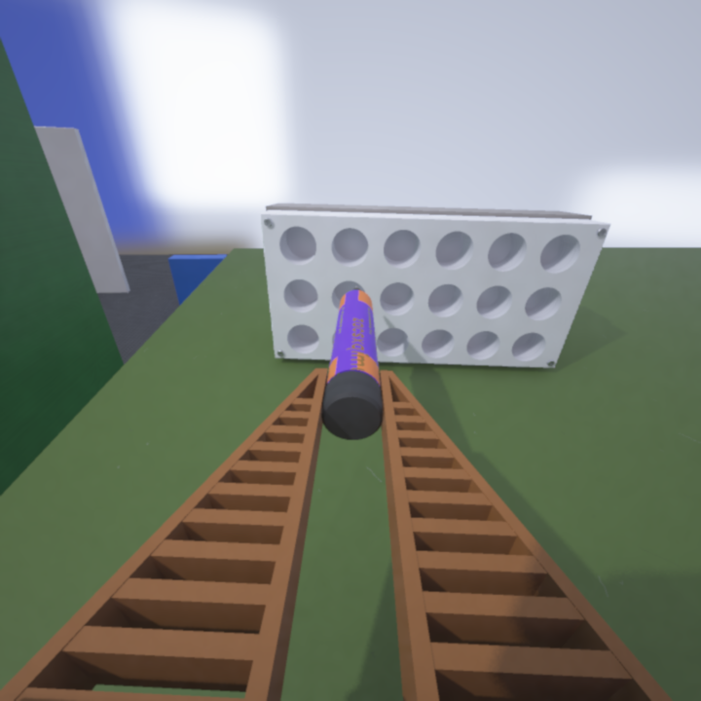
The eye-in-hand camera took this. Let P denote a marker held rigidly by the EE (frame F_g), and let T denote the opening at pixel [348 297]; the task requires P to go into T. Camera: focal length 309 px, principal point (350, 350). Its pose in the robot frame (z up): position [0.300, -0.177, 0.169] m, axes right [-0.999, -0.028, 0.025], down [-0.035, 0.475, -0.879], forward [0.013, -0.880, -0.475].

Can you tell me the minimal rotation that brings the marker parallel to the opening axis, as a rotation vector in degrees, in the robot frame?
[0, 0, 0]
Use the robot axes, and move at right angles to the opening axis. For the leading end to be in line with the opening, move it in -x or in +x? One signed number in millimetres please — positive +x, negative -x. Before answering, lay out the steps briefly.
Move right ≈ -5.1 mm, along [-1.00, 0.00, -0.04]
Move away from the camera ≈ 14.5 mm, along [0.04, 0.00, -1.00]
x: -5.1 × -1.0 + 14.5 × 0.04 = 5.7 mm
=> 5.7
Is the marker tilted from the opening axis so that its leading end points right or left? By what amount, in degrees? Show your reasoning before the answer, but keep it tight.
Leading end at (356, 287)
50 mm back along its center line: (355, 315)
If it were straight, that would be at (355, 315)
The difference has a component of 0.0 px right
At about 1.86 px/mm, that's 0.0 / 1.86 = 0.0 mm
Its tail end leans asin(0.0 / 50) = 0° that way
=> 0°
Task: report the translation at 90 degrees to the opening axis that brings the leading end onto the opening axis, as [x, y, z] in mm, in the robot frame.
[5.7, 0.0, -14.2]
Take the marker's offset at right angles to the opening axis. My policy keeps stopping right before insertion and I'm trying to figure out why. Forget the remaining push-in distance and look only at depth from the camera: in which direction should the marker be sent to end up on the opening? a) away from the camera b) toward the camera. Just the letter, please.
a
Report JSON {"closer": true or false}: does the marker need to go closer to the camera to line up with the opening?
{"closer": false}
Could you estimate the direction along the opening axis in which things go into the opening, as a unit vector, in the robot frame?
[0.00, -1.00, 0.00]
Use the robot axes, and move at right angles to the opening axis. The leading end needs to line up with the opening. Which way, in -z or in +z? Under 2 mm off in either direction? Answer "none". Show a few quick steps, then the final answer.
Move right ≈ -5.1 mm, along [-1.00, 0.00, -0.04]
Move away from the camera ≈ 14.5 mm, along [0.04, 0.00, -1.00]
z: -5.1 × -0.04 + 14.5 × -1.0 = -14.3 mm
=> -z
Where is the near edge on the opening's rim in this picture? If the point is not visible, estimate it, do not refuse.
(349, 280)
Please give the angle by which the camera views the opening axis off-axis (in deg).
19°
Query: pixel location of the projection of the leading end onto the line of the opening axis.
(347, 307)
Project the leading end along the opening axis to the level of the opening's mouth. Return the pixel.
(357, 279)
